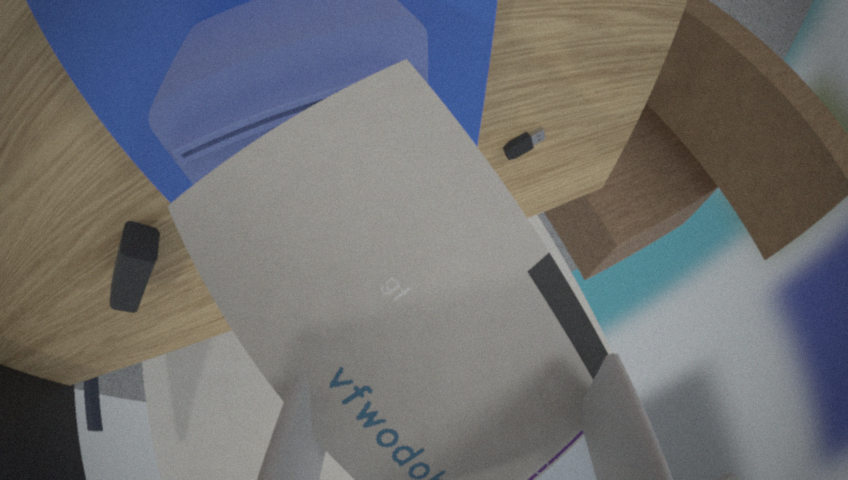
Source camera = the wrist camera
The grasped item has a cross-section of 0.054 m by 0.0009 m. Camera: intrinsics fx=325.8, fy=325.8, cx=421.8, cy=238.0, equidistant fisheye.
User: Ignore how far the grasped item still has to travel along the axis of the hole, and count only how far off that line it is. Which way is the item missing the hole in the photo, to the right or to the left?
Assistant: It's missing it to the right.
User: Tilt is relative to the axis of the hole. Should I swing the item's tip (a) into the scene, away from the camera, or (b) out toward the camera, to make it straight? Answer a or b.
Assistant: a
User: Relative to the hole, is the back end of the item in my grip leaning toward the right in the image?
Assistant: Yes
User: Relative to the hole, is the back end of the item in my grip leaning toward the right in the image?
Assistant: Yes
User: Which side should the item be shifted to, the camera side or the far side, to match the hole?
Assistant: The far side, 9 mm.
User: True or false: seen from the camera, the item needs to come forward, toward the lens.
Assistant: False
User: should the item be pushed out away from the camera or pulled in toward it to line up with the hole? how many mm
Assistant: pushed out away from the camera, 9 mm
